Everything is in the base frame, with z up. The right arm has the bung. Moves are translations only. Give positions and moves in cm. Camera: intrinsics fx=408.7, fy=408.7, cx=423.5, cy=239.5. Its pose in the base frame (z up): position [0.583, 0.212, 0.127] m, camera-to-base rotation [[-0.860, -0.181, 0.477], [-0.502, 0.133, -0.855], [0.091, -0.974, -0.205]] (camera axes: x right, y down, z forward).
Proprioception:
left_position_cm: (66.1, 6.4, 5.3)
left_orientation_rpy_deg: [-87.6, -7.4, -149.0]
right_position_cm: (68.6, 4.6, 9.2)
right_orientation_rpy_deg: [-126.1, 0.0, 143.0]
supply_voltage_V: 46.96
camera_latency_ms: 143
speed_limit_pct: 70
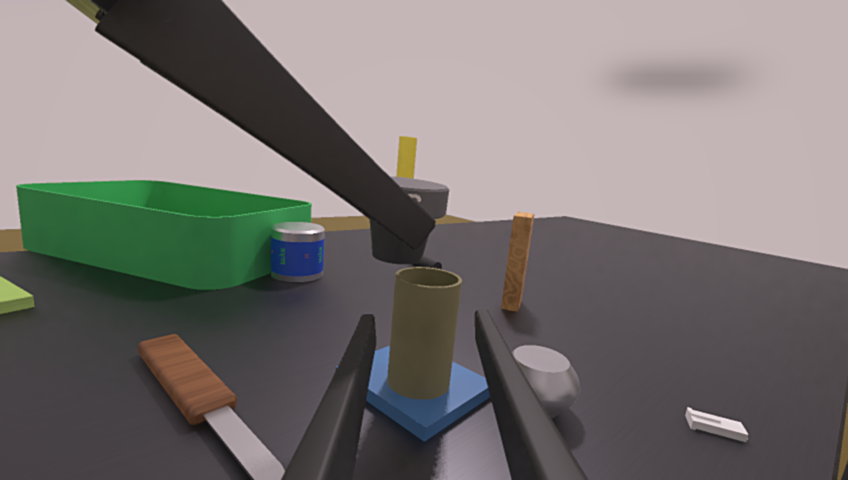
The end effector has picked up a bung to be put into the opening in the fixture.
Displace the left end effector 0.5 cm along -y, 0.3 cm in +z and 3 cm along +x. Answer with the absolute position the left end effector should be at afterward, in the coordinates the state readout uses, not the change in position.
(69.1, 5.9, 5.6)
